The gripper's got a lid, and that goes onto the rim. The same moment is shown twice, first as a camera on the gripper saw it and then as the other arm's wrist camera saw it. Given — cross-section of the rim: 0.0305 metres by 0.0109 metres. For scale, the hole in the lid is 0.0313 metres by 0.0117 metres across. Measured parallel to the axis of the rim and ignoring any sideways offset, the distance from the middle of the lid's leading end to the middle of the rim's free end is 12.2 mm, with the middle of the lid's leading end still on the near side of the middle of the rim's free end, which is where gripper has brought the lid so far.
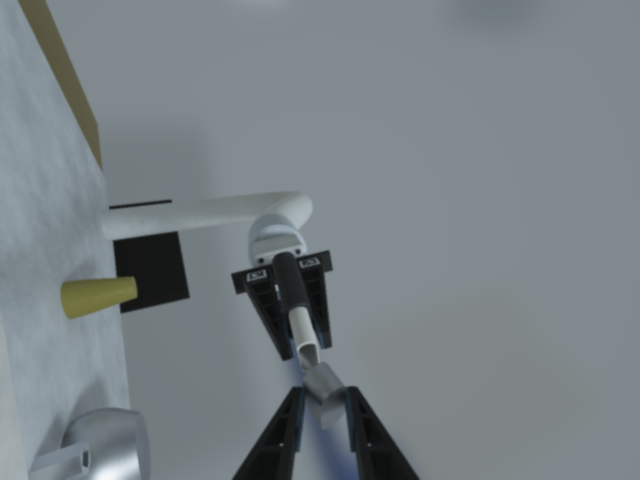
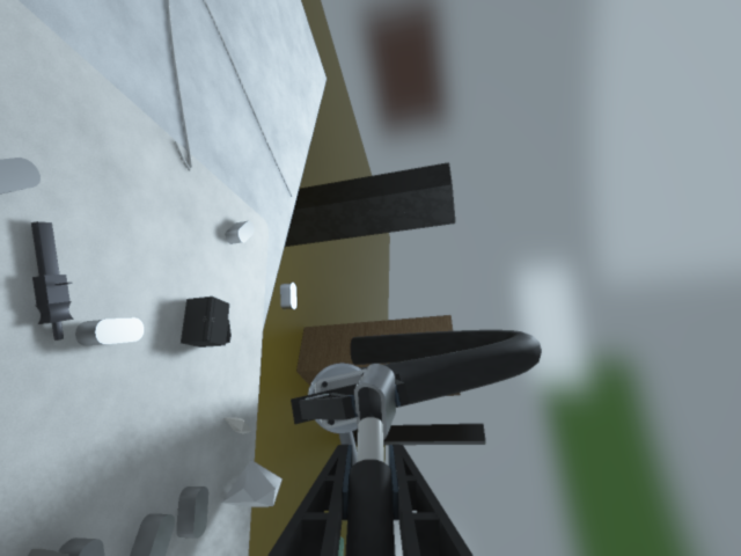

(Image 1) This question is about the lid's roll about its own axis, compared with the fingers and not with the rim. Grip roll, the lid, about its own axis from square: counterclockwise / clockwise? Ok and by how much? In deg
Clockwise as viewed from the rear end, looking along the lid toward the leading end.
counterclockwise, 1°
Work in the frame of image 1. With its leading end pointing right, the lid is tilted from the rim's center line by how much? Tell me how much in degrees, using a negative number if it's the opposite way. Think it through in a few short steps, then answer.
Leading end at [315, 383]
10 mm back along its center line: [326, 399]
If it were straight, that would be at [320, 402]
The difference has a component of 6.9 px right
At about 2.0 px/mm, that's 6.9 / 2.0 = 3.4 mm
Its rear end leans asin(3.4 / 10) = 20° that way, so its leading end points left
Answer: -20
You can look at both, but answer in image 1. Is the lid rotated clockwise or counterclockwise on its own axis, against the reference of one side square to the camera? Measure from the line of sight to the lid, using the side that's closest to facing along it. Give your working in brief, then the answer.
Across its leading end, its midline runs from [303, 392] to [327, 375]
Square to the camera, that would run from [303, 393] to [327, 373]
So it's rolled about 15° clockwise
Answer: clockwise
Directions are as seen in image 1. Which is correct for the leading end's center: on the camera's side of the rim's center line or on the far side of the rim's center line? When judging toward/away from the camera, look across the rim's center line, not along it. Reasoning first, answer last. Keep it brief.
Leading end at [315, 383], rim at [309, 357]
Gap along the axis ≈ 12.2 mm
Pushed straight on, it lands at [310, 362]
Its miss has a component of 5.3 px away from the camera
Scale that way ≈ 0.94 px/mm
Offset = 5.3 / 0.94 = 5.6 mm
Answer: far side
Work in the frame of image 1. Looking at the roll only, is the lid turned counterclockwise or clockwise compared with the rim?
clockwise
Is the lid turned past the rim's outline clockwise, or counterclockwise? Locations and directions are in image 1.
clockwise
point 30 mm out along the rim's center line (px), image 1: [324, 413]
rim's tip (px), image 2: [370, 442]
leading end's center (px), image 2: [370, 413]
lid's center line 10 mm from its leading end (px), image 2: [377, 399]
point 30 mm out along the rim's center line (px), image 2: [370, 396]
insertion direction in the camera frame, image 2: [0.00, 0.41, -0.91]
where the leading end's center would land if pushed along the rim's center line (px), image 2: [370, 433]
